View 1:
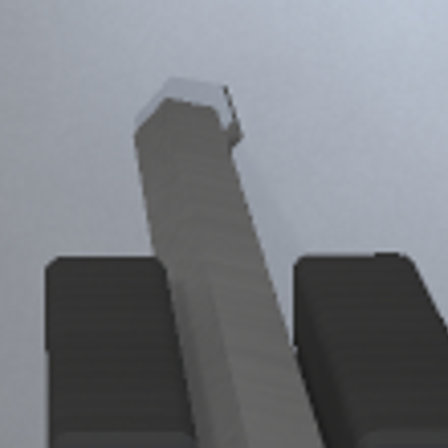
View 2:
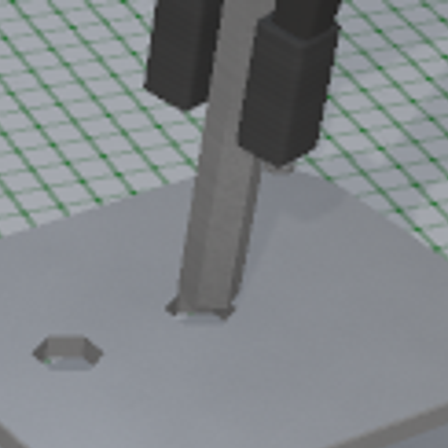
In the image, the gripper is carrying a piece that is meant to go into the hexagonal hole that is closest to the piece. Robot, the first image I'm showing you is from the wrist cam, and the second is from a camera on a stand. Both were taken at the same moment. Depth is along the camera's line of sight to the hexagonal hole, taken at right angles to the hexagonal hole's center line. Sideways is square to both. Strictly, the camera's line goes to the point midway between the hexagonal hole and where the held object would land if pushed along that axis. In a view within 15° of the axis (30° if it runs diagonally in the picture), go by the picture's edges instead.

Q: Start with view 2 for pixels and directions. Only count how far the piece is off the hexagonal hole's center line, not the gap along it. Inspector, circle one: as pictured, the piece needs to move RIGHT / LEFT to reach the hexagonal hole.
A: Left
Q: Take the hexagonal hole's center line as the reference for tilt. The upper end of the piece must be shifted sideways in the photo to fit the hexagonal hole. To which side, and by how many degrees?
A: Left, 4°
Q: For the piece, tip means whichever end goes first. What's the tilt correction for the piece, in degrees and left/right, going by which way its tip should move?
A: 4° right
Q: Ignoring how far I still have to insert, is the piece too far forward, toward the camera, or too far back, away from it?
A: It's too far forward.
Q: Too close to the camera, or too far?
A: Too close.
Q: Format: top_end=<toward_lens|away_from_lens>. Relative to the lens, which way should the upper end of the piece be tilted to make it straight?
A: top_end=away_from_lens
